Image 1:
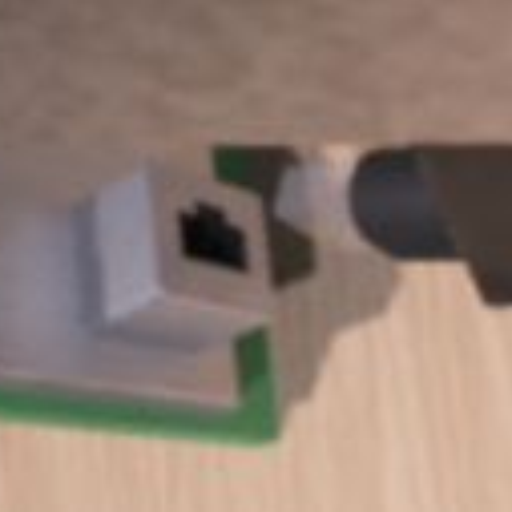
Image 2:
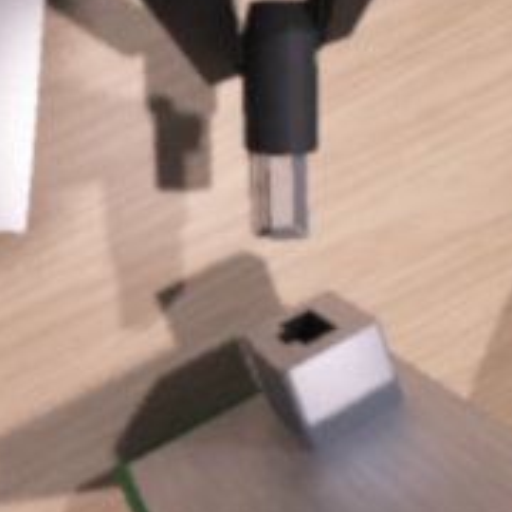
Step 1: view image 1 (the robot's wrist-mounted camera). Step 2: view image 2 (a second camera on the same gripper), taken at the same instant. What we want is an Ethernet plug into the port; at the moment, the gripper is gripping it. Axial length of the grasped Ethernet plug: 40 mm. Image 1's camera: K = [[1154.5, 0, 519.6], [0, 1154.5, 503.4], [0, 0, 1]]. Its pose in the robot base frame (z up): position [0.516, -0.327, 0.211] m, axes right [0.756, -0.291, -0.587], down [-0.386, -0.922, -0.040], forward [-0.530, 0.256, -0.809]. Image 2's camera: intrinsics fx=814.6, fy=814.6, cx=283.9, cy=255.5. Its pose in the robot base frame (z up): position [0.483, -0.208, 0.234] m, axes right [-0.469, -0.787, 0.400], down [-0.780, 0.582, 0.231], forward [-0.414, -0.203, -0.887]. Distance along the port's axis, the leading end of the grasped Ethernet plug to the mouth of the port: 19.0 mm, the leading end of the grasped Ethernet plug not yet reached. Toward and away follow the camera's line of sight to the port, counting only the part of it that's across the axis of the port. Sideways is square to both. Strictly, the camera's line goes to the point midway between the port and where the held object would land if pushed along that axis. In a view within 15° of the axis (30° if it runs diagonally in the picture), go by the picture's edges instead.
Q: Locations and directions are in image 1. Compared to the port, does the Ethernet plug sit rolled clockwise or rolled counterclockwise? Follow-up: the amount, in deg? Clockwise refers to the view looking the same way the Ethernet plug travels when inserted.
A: clockwise, 11°
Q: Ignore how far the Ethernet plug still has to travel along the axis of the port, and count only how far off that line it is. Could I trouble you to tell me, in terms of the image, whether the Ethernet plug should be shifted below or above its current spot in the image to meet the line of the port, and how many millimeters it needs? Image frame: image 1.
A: Above, 1.9 mm
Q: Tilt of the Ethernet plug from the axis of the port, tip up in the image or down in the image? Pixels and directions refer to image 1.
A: up
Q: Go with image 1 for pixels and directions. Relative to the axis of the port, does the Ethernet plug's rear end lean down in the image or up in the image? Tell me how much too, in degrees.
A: down, 16°
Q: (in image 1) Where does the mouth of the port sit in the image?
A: (214, 242)
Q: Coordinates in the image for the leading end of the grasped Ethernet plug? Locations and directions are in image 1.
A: (307, 209)
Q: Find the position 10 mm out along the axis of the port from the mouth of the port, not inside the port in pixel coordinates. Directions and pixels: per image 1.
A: (259, 218)
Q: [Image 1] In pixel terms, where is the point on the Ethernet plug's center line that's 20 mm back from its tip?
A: (418, 205)
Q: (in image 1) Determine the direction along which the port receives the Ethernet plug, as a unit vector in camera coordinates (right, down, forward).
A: [-0.80, 0.21, 0.57]
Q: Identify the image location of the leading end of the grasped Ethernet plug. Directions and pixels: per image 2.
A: (283, 233)
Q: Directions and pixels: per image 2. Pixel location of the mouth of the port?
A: (307, 326)
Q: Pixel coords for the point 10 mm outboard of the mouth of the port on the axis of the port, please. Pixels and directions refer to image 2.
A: (290, 281)
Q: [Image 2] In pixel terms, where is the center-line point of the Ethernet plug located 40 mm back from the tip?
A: (276, 3)
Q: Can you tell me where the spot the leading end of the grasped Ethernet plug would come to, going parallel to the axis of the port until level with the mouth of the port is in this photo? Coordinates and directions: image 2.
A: (314, 321)
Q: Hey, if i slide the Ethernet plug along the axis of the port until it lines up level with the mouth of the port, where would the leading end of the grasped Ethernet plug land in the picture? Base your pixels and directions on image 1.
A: (218, 255)
